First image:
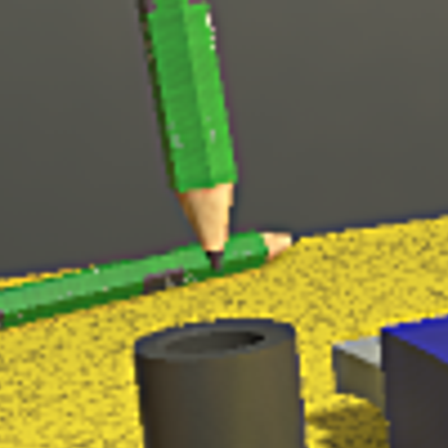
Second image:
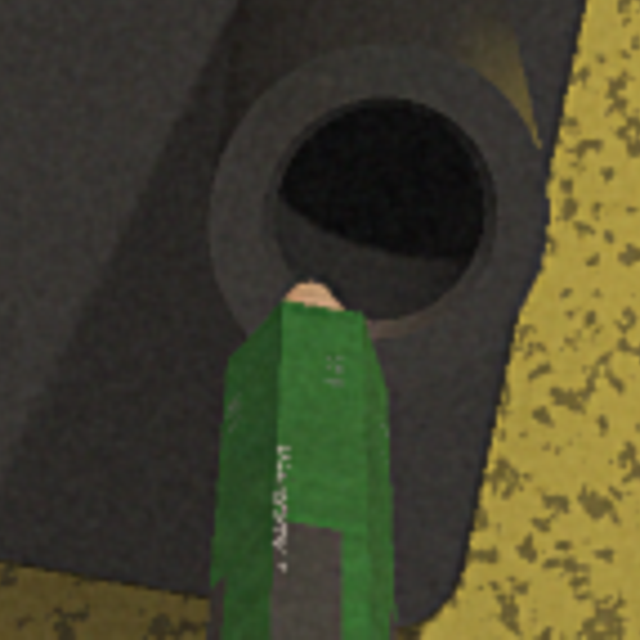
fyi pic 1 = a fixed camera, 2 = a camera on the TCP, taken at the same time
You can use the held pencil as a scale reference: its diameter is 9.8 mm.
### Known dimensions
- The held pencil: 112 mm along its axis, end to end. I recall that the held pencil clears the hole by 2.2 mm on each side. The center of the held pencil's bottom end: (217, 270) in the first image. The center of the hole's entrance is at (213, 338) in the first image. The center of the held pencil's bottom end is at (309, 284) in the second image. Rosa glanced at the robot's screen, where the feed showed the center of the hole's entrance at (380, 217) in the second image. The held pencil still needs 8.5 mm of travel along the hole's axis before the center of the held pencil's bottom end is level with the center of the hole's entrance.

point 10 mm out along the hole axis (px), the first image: (206, 267)
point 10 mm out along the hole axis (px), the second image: (382, 272)
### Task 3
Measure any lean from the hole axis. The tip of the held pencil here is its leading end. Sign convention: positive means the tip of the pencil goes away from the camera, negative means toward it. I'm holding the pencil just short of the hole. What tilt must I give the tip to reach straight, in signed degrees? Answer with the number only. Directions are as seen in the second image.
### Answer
4.3
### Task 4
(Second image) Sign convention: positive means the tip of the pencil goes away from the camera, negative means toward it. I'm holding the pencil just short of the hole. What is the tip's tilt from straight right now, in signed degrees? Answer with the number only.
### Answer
-4.3
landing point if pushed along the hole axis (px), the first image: (223, 329)
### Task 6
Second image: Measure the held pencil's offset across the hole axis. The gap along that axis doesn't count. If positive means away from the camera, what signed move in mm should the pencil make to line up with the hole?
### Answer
-1.0 mm
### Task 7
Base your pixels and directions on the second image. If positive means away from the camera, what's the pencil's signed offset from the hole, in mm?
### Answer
+1.0 mm
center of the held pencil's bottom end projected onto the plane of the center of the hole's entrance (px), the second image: (310, 237)
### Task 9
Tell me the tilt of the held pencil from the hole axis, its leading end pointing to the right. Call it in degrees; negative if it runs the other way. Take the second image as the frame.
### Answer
-0.1
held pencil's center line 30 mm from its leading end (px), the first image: (181, 57)
